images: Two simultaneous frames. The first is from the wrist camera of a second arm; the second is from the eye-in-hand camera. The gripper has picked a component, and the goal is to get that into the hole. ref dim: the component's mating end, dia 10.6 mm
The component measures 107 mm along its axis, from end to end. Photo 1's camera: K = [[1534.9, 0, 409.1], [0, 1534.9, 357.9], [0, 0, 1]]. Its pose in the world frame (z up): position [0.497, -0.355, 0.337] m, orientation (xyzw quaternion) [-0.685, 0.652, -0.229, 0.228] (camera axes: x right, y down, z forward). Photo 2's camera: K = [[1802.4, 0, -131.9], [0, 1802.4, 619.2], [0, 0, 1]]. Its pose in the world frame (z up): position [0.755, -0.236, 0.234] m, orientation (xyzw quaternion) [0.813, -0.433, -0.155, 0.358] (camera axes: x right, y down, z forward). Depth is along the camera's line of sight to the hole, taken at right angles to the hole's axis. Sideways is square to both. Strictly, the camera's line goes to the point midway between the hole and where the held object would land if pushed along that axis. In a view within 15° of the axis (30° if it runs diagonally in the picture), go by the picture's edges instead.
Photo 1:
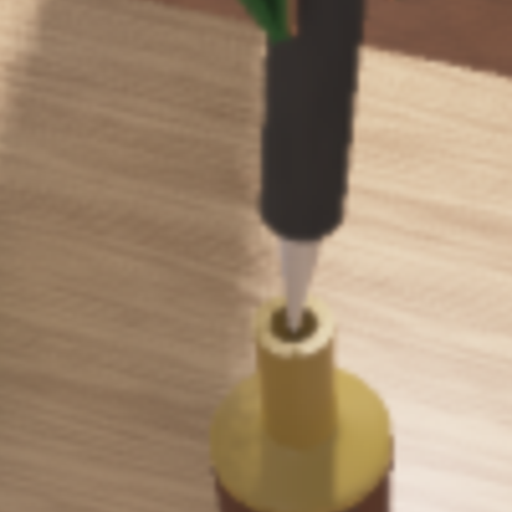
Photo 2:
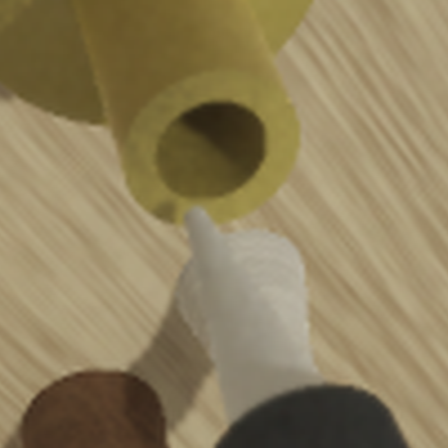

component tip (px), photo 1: (294, 326)
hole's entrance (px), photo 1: (293, 323)
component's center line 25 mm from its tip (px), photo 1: (299, 246)
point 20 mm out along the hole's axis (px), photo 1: (289, 262)
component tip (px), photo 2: (194, 216)
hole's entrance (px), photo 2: (211, 151)
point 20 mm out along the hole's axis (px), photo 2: (253, 270)
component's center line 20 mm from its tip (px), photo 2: (251, 346)
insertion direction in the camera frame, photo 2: [-0.06, -0.72, 0.70]
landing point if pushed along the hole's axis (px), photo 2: (185, 188)
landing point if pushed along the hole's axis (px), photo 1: (295, 340)
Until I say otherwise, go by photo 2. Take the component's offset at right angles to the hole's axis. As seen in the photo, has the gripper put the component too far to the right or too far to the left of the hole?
It has put it too far to the left.
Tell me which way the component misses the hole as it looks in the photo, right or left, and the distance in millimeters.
Left, 3.4 millimeters
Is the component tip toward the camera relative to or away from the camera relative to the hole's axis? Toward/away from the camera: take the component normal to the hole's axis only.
away
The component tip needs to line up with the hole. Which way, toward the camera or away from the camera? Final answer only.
toward
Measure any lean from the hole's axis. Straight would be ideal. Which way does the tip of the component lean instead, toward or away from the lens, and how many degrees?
Toward the lens, 4°
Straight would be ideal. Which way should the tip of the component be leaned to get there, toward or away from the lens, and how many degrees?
Away from the lens, 4°
